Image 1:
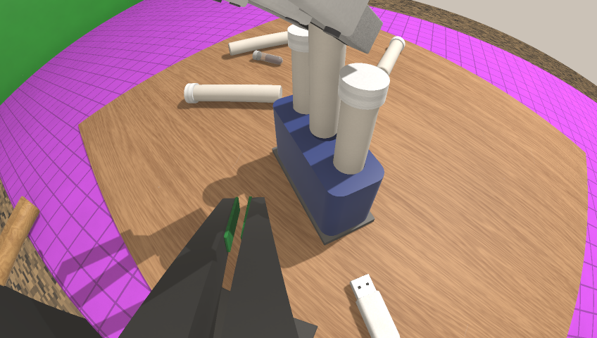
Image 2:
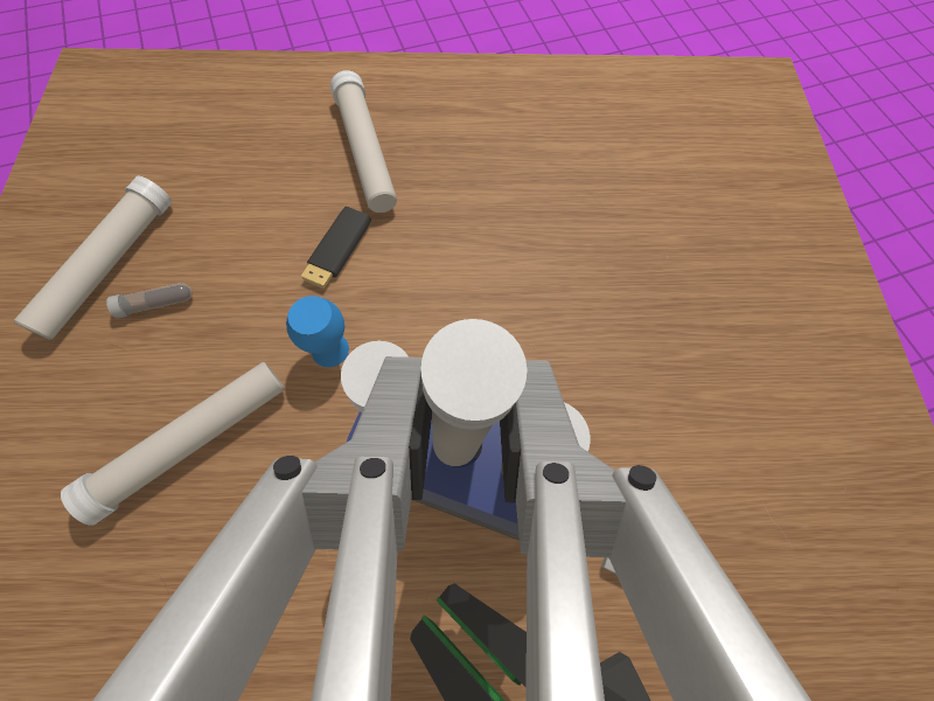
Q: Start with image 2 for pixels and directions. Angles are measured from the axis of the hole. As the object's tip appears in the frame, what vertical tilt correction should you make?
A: Tip tilted down
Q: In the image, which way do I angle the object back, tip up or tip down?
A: Tip down
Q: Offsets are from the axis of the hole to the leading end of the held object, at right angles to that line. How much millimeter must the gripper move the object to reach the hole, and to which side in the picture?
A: 1.5 mm to the right
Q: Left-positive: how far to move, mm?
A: -1.5 mm
